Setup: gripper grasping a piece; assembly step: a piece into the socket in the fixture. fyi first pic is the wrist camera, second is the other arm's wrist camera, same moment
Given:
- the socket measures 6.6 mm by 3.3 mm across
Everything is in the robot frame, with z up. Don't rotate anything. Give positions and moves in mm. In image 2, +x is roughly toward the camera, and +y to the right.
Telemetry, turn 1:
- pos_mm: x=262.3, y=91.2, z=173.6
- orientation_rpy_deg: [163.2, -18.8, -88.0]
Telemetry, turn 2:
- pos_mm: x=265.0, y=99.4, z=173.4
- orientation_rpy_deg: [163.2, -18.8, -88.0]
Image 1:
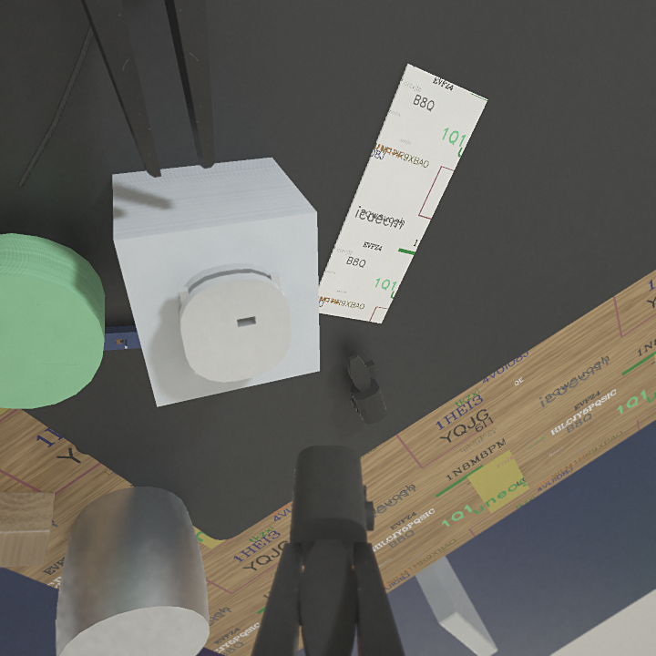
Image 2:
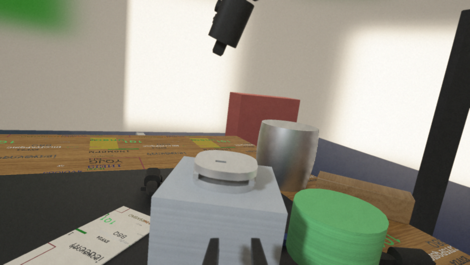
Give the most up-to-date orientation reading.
[163.2, -18.8, -88.0]

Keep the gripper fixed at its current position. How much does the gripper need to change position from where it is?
x=0.0, y=0.0, z=0.0

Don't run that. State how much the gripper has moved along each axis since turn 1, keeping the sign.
x=2.7, y=8.2, z=-0.2

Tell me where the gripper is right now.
x=265.0, y=99.4, z=173.4
